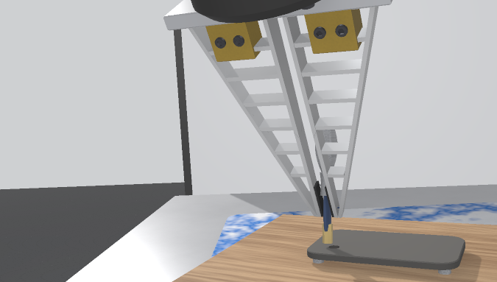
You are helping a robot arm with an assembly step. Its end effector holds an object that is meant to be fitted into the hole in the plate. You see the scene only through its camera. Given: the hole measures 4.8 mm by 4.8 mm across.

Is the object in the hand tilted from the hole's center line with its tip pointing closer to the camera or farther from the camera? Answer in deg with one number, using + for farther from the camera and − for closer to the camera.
-6

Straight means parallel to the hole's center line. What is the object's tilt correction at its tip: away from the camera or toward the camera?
The tip needs 6° away from the camera.

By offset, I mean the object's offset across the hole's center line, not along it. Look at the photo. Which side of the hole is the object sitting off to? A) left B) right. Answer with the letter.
A

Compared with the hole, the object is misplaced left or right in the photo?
Left

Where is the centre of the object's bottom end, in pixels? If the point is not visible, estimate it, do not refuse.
(327, 242)

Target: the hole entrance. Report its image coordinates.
(334, 246)

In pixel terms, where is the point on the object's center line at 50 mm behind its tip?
(326, 131)

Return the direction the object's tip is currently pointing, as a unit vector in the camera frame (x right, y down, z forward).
[0.01, 1.00, -0.02]

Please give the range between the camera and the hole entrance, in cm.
26.1 cm

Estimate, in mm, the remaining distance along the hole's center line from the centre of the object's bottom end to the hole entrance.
1.7 mm

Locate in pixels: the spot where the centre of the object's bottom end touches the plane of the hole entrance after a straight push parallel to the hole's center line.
(327, 246)

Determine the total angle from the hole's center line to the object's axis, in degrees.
6°
